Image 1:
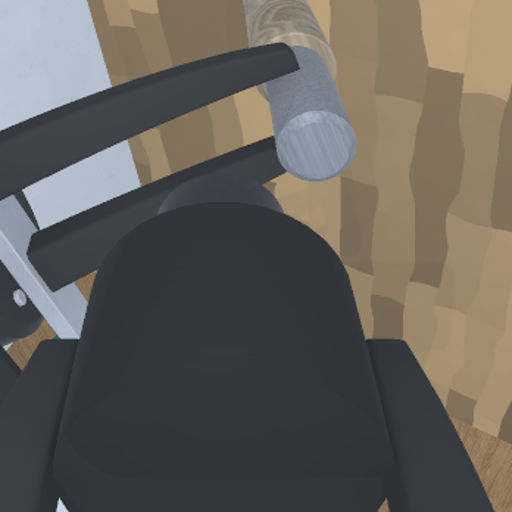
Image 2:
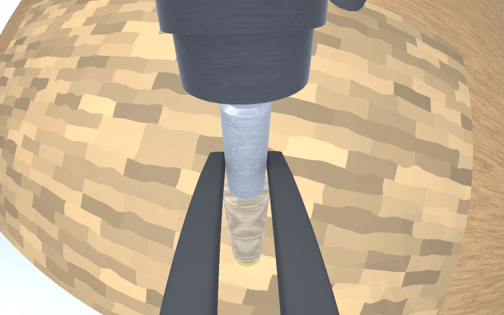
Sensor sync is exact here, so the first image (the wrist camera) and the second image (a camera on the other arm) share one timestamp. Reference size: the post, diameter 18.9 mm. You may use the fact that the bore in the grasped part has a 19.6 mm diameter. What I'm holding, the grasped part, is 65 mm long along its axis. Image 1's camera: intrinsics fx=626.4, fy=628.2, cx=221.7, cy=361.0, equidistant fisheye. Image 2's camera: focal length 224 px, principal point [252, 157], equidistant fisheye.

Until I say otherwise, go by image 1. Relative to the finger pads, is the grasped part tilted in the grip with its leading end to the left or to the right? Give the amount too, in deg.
1 degree left

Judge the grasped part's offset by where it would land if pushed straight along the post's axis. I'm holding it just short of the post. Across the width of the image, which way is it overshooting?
To the left.

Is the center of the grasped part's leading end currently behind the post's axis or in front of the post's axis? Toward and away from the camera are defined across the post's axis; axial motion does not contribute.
Behind

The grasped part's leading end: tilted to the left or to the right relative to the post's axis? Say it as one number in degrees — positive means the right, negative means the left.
-1

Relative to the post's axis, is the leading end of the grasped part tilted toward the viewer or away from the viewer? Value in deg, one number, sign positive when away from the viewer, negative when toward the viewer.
2

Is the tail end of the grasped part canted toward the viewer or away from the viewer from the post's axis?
Toward
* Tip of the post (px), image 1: [317, 151]
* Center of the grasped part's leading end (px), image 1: [220, 230]
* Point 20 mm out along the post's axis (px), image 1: [329, 195]
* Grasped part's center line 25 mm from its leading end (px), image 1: [221, 305]
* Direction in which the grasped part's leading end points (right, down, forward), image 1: [-0.01, -0.70, 0.72]
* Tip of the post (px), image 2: [245, 97]
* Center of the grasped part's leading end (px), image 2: [244, 72]
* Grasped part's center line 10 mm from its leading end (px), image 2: [243, 28]
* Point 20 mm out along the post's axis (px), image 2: [245, 44]
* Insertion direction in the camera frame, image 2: [-0.02, 0.69, 0.72]
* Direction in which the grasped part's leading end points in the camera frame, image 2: [0.02, 0.70, 0.71]
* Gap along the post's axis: 20.8 mm
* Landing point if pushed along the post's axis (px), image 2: [245, 142]
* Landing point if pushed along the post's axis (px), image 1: [221, 181]

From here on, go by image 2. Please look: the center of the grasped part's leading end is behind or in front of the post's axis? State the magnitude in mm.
23.9 mm in front

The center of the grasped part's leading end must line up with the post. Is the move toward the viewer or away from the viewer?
Away
